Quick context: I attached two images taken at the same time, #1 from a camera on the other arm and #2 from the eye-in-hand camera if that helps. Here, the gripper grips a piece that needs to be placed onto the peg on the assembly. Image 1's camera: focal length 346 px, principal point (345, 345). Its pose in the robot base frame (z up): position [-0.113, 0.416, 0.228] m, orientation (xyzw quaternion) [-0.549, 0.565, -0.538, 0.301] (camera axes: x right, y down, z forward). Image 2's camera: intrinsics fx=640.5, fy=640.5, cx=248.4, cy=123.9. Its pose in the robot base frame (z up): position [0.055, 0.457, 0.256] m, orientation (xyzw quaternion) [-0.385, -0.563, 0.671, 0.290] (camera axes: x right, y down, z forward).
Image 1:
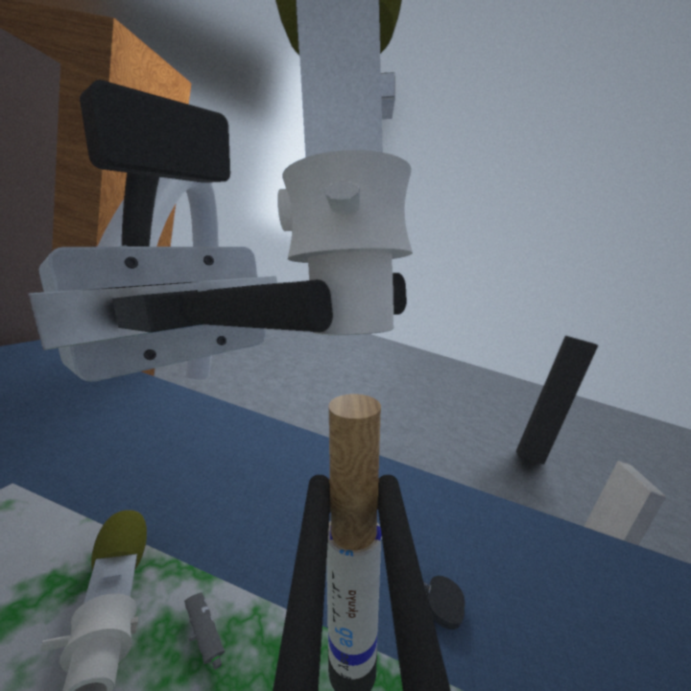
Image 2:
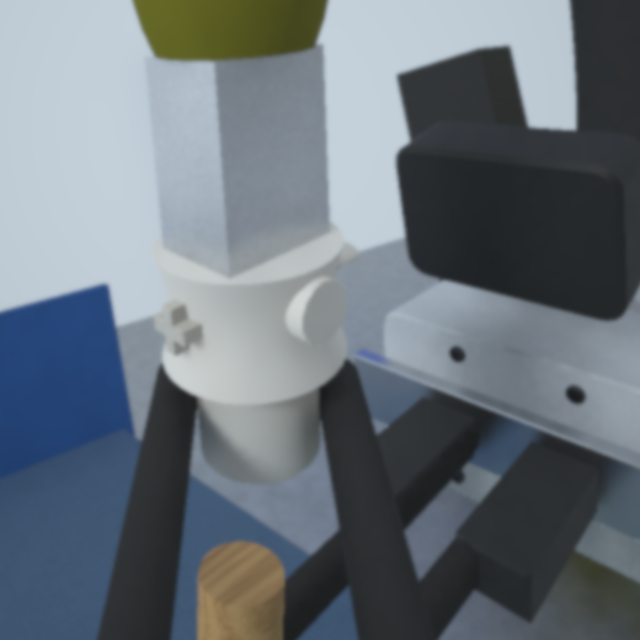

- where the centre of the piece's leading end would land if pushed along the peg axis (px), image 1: (352, 410)
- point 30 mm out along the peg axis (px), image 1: (355, 296)
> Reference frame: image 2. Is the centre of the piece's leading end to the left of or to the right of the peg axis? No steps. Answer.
right
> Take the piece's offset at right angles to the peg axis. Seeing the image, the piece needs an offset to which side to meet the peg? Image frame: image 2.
The left
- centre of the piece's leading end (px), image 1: (352, 330)
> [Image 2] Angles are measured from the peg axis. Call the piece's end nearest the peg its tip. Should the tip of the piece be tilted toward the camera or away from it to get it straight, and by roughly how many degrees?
Toward the camera, 8.8°
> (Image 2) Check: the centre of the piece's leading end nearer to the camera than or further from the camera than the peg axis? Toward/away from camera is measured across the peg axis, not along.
further
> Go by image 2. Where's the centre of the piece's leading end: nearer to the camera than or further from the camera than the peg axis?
further
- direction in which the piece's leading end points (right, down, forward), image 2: [0.06, 0.97, 0.22]
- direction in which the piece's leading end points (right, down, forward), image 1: [0.04, 0.99, 0.14]
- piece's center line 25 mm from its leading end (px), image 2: (251, 303)
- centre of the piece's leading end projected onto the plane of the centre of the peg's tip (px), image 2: (257, 565)
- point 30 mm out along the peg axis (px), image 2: (246, 398)
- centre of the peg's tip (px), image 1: (354, 405)
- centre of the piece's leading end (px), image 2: (260, 440)
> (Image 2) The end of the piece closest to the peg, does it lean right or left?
It leans right.
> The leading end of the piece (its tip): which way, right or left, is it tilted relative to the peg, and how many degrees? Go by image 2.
Right, 4.8°
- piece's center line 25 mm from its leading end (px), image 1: (348, 225)
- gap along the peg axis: 22.0 mm
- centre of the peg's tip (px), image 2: (241, 572)
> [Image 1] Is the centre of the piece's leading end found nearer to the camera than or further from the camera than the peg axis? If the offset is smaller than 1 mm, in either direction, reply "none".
nearer
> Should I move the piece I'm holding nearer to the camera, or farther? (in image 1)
I should move it farther.
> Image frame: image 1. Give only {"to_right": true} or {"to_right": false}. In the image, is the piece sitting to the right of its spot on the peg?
{"to_right": false}
